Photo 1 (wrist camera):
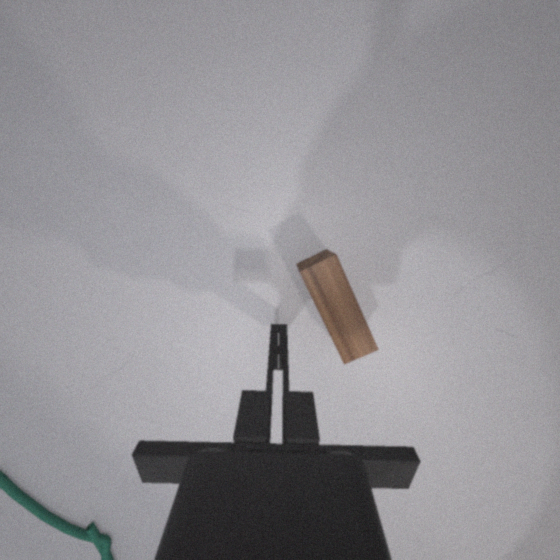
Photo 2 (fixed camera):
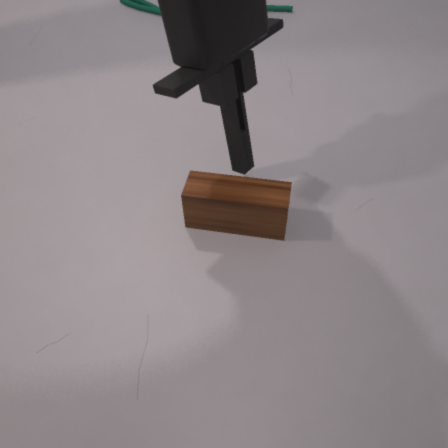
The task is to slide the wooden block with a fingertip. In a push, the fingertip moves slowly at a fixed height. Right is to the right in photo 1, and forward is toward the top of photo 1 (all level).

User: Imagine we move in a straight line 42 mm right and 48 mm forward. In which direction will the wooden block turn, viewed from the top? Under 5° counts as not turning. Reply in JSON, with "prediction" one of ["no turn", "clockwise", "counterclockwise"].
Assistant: {"prediction": "clockwise"}
